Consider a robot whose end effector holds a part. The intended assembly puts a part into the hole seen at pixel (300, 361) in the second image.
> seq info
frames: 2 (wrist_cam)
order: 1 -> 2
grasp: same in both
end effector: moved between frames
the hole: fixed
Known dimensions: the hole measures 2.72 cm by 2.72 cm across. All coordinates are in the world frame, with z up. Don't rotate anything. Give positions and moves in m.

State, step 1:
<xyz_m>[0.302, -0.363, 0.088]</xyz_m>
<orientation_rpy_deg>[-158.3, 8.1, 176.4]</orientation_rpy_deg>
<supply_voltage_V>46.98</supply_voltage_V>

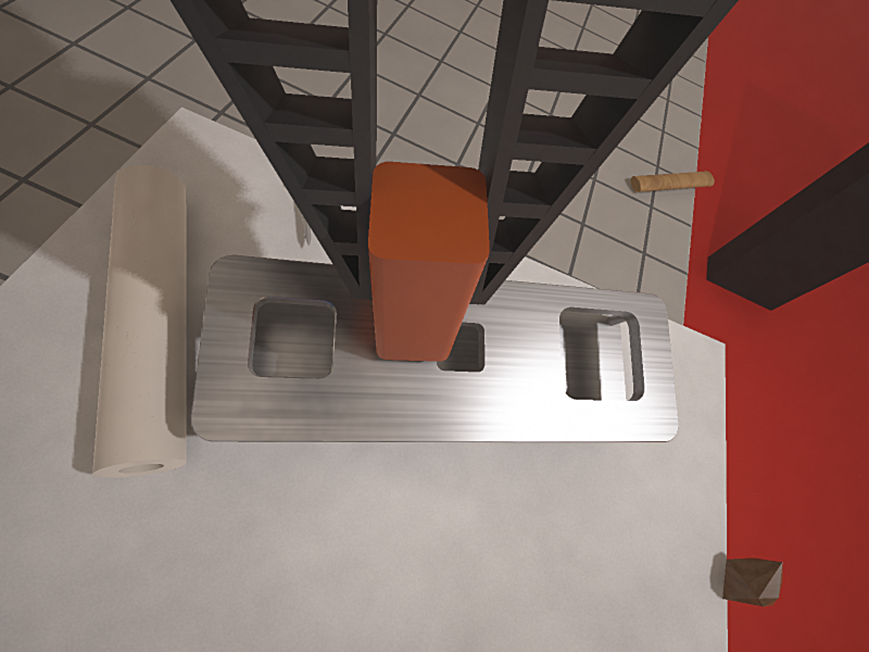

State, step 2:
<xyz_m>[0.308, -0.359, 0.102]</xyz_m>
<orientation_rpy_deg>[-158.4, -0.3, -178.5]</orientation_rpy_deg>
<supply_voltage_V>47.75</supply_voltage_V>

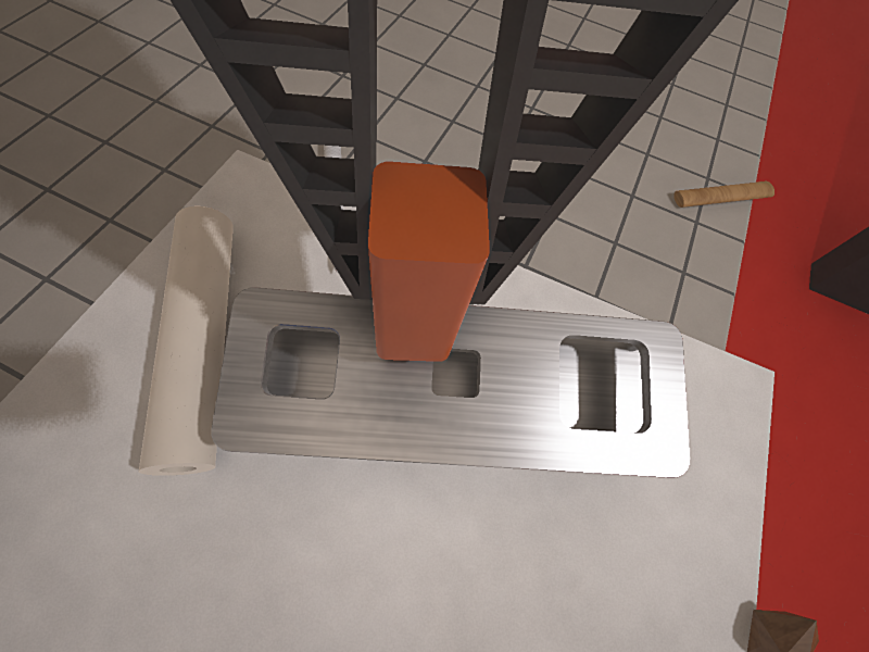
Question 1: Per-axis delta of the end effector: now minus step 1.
[0.006, 0.004, 0.014]
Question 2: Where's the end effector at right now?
[0.308, -0.359, 0.102]
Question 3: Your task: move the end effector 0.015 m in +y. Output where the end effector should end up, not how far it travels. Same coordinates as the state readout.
[0.308, -0.344, 0.102]
